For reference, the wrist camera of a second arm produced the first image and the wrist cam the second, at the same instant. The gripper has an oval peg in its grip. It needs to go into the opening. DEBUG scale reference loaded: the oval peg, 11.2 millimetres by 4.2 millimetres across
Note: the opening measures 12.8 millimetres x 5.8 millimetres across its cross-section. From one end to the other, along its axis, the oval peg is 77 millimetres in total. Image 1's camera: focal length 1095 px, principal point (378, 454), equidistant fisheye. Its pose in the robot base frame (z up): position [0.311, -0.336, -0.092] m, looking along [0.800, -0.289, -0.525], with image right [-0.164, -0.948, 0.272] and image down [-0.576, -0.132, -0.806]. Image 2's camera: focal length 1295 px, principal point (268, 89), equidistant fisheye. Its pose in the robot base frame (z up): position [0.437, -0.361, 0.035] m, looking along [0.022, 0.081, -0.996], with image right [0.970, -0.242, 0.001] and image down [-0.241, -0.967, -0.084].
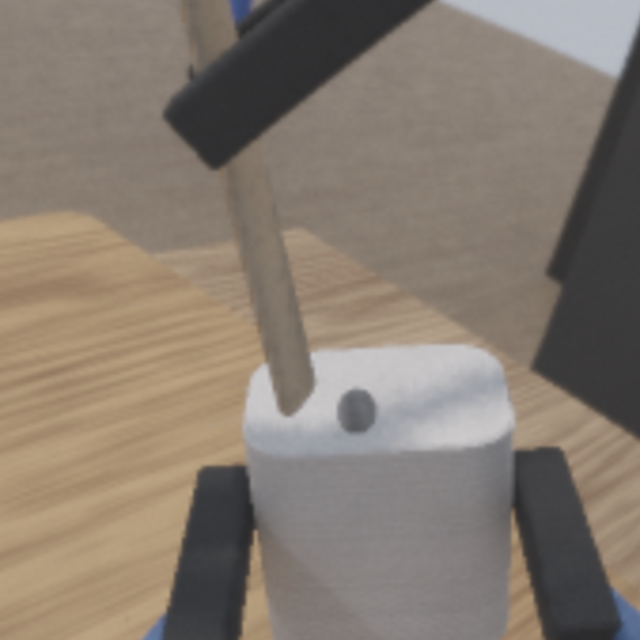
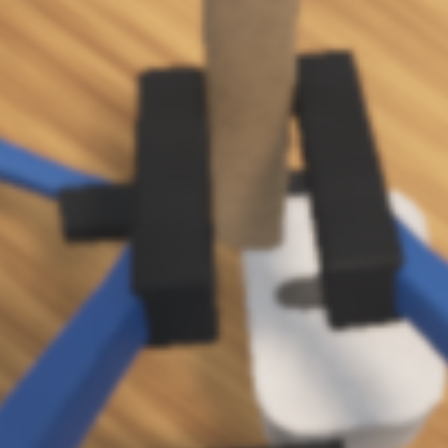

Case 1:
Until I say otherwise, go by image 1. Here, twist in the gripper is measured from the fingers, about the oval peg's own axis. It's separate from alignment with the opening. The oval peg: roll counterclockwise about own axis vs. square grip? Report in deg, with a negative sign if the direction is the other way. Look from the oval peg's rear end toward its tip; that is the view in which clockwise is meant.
-14
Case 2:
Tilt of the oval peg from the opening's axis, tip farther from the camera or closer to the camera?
closer
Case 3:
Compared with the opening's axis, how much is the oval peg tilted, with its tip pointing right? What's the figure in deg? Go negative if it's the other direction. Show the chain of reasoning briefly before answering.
Tip at (298, 399)
50 mm back along its center line: (209, 25)
If it were straight, that would be at (264, 20)
The difference has a component of 56.1 px left
At about 8.7 px/mm, that's 56.1 / 8.7 = 6.4 mm
Its rear end leans asin(6.4 / 50) = 7° that way, so its tip points right
Answer: 7
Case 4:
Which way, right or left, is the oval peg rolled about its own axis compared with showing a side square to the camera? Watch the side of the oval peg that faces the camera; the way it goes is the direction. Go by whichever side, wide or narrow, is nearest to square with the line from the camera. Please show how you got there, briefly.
Across its tip, its midline runs from (289, 399) to (307, 398)
Square to the camera, that would run from (289, 401) to (308, 396)
So it's rolled about 23° left
Answer: left
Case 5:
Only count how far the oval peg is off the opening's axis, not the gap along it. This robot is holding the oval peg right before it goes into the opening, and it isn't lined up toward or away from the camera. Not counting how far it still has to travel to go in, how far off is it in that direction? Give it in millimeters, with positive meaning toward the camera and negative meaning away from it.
+8.9 mm
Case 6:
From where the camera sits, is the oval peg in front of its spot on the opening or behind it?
in front
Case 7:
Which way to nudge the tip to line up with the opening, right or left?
right
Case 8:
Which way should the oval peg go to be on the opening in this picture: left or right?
right
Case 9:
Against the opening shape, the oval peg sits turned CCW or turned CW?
CW
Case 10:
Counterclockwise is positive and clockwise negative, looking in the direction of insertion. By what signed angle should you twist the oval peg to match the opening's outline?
+14°
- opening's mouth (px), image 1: (356, 410)
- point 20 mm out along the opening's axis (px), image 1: (348, 283)
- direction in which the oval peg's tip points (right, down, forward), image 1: [0.18, 0.85, 0.49]
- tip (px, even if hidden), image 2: (247, 239)
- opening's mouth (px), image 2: (312, 292)
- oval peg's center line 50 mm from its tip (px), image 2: (249, 66)
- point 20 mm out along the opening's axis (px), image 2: (313, 257)
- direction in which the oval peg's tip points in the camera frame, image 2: [-0.02, 0.52, 0.86]
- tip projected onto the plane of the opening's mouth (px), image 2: (249, 254)
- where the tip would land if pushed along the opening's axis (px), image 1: (303, 448)
